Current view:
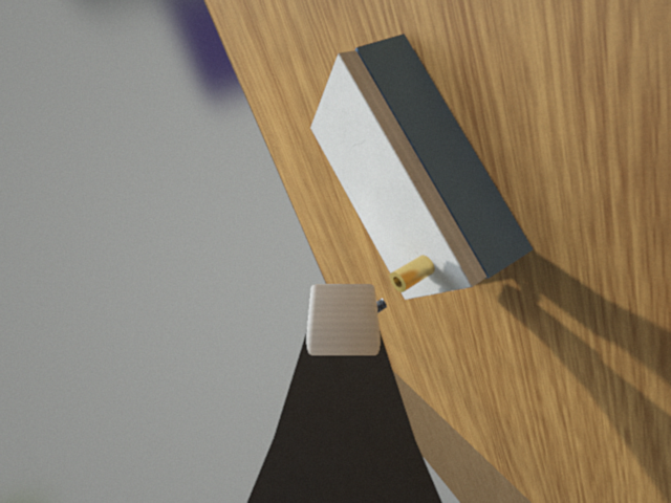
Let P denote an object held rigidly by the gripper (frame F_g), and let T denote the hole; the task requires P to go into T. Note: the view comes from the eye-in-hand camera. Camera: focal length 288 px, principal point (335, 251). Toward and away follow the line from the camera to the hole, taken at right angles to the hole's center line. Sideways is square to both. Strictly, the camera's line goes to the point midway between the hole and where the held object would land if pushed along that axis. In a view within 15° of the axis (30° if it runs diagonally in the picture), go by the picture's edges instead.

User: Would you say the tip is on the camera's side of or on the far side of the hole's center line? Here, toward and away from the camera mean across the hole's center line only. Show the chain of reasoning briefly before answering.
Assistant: Tip at (383, 303), hole at (397, 282)
Gap along the axis ≈ 6.1 mm
Pushed straight in, it lands at (399, 293)
Its miss has a component of 4.0 px away from the camera
Scale that way ≈ 1.84 px/mm
Offset = 4.0 / 1.84 = 2.2 mm
Final answer: far side

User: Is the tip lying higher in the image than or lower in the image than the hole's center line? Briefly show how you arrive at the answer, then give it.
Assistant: Tip at (383, 303), hole at (397, 282)
Gap along the axis ≈ 6.1 mm
Pushed straight in, it lands at (399, 293)
Its miss has a component of 10.5 px down in the image
Scale that way ≈ 3.65 px/mm
Offset = 10.5 / 3.65 = 2.9 mm
Final answer: lower

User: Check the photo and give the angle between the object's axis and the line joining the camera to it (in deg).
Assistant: 63
